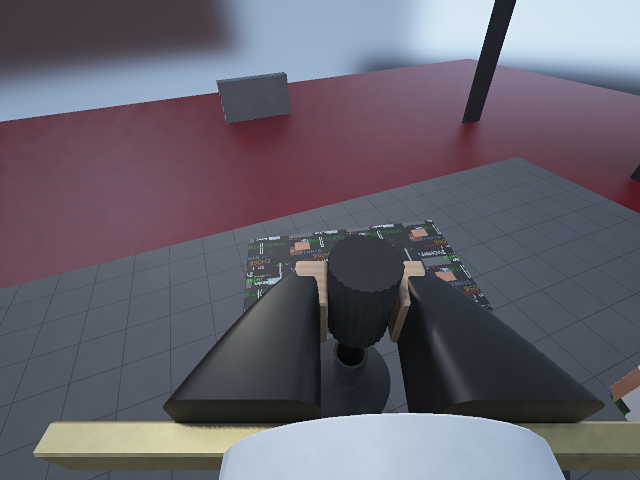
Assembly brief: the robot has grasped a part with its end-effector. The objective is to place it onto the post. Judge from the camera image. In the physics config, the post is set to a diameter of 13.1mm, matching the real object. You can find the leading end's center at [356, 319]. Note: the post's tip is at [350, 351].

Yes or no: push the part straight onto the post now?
Yes. It's lined up and straight, so slide it straight on.

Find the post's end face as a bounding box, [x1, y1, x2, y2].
[333, 335, 368, 369]

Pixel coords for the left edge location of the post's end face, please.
[333, 347]

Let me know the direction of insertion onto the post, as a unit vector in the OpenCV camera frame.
[0.00, 0.71, 0.70]

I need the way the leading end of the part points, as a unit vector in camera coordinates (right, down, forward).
[0.00, 0.71, 0.70]

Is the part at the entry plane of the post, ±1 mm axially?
No

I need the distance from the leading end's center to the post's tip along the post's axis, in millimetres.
22 mm

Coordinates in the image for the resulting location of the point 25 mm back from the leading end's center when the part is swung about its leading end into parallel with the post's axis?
[364, 270]

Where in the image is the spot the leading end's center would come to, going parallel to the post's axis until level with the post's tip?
[351, 350]
